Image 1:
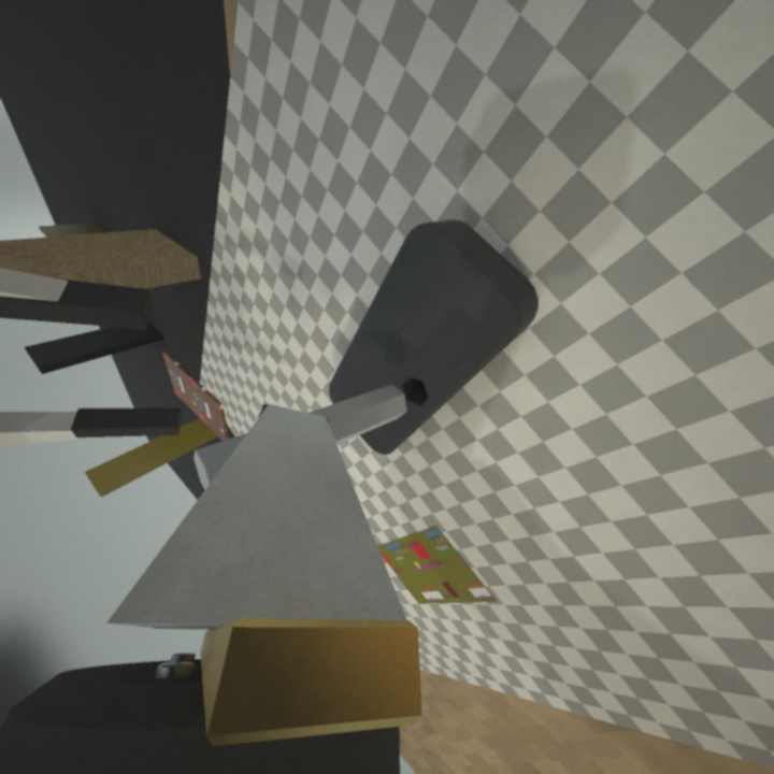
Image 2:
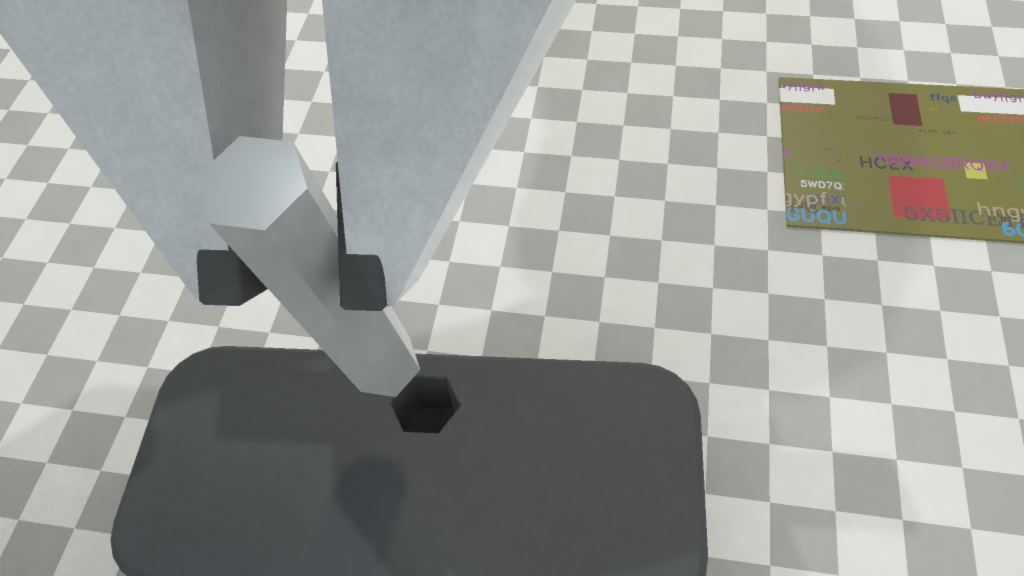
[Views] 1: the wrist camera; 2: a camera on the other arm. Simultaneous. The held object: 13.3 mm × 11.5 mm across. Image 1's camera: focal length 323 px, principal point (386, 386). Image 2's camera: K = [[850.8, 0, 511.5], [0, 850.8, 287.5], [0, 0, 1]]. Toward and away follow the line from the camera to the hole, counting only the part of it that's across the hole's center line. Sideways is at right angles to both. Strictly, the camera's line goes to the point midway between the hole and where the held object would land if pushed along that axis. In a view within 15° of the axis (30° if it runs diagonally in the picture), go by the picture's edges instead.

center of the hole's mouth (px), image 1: (414, 391)
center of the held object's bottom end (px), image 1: (394, 401)
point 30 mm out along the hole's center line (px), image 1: (367, 425)
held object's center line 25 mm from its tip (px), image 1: (340, 422)
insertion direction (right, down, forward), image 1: [0.62, -0.41, 0.67]
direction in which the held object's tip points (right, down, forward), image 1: [0.73, -0.24, 0.64]
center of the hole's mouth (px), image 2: (424, 404)
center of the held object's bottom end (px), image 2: (385, 364)
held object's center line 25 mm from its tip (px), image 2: (349, 315)
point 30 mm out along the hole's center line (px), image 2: (400, 325)
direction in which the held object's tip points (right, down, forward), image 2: [0.09, 0.39, 0.91]
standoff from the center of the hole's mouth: 16.8 mm
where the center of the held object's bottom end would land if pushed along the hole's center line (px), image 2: (400, 405)
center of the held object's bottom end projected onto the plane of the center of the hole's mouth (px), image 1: (419, 383)

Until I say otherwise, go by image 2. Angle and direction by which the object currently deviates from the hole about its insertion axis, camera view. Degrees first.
7° clockwise

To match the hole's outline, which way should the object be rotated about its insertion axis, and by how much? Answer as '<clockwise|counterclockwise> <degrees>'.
counterclockwise 7

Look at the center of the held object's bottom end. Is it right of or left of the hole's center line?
left

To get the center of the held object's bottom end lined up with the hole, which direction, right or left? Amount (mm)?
4.7 mm right

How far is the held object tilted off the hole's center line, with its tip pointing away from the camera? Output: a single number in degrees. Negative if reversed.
+10

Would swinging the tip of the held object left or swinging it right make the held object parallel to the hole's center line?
left
